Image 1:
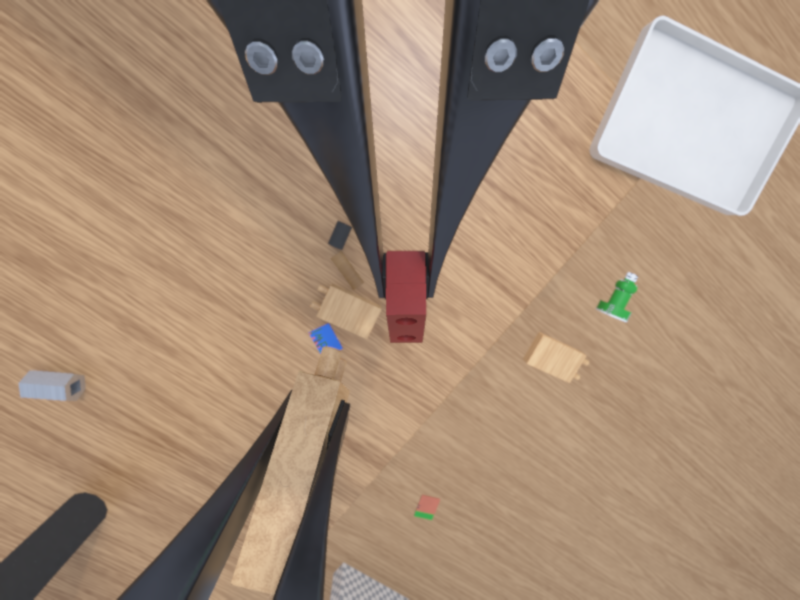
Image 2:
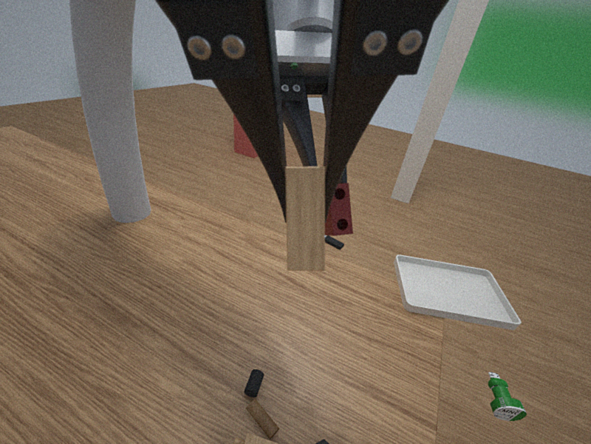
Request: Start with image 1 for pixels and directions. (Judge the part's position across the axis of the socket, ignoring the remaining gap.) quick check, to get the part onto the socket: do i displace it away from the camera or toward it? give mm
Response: toward the camera, 3.3 mm
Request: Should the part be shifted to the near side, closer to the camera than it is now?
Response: Yes
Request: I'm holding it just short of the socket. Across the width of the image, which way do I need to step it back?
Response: To the right.
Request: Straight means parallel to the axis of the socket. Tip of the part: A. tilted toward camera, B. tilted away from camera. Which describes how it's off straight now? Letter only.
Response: A
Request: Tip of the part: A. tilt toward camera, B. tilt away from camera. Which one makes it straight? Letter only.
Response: B
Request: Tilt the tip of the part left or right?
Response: Left
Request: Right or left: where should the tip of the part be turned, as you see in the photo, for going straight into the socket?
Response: left
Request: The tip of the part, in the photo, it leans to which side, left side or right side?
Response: right
